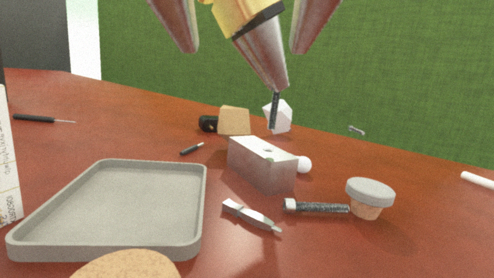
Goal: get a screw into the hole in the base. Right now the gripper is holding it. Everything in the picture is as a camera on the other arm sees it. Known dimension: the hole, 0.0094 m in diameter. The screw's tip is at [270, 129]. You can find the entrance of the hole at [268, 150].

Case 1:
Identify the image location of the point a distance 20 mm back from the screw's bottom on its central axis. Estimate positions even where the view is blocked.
[274, 109]
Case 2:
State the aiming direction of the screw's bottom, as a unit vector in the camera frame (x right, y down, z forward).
[-0.13, 0.95, 0.29]
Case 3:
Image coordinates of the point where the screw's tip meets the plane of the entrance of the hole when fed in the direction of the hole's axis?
[267, 149]
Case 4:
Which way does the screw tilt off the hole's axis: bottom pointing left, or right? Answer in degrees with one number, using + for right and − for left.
-1
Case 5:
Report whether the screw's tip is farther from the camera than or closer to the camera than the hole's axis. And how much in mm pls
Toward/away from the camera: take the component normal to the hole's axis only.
Unclear from this view: somewhere between 3 mm closer and 12 mm farther. A closer look or another angle would help.
